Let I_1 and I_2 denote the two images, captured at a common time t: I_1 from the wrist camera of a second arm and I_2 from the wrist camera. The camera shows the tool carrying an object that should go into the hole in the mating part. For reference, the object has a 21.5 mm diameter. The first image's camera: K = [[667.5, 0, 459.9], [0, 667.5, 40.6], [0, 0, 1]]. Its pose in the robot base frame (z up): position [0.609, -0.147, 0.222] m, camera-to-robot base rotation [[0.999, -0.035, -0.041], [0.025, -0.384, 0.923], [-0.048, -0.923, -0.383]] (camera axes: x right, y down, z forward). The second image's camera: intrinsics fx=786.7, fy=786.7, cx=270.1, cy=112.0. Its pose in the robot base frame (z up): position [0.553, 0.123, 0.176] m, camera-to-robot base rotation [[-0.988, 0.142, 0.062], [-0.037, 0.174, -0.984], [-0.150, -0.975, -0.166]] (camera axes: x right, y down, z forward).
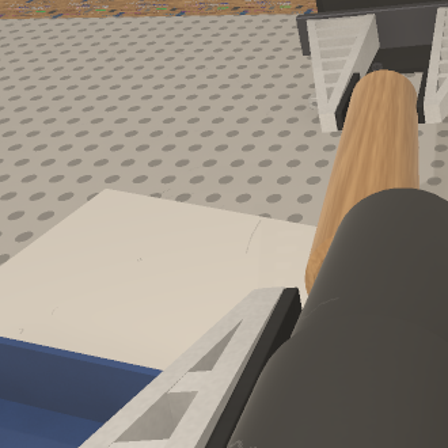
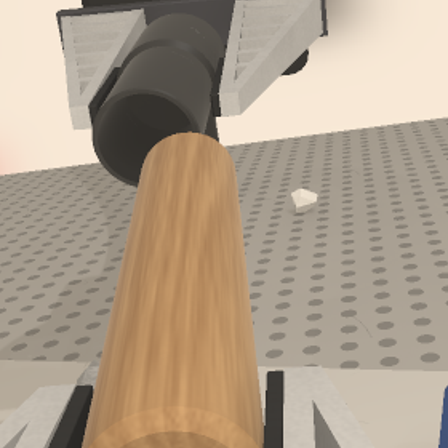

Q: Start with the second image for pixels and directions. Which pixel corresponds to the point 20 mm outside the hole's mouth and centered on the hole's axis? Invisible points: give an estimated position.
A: (130, 176)
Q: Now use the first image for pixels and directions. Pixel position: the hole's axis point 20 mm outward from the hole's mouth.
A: (416, 202)
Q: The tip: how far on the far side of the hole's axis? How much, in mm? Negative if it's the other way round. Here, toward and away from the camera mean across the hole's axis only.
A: 10.7
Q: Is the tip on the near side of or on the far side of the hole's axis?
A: Far side
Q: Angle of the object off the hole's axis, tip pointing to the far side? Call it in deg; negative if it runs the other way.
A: 1
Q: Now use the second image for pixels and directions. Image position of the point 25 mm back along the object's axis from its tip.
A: (186, 219)
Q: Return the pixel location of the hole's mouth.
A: (146, 139)
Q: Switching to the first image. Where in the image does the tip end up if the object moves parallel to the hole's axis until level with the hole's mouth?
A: (358, 298)
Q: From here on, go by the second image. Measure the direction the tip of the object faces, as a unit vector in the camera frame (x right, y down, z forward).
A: [-0.08, -0.28, 0.96]
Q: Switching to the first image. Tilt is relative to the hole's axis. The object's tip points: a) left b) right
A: b
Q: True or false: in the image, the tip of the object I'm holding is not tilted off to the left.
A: True
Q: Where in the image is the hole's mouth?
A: (405, 254)
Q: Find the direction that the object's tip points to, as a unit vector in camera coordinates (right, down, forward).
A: [0.07, 0.26, -0.96]
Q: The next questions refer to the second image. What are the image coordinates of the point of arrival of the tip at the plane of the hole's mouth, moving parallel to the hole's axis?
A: (190, 167)
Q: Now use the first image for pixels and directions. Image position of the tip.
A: (362, 285)
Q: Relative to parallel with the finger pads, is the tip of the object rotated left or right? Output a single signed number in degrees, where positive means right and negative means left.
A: 6
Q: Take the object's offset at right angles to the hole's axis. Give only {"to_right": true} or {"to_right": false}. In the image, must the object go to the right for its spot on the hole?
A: {"to_right": true}
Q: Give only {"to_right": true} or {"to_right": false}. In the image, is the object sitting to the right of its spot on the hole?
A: {"to_right": false}
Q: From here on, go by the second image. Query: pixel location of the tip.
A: (189, 174)
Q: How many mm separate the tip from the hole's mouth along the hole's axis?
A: 3.9 mm
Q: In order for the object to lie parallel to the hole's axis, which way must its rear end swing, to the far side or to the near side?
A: Far side
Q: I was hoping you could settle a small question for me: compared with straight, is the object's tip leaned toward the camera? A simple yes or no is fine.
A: No
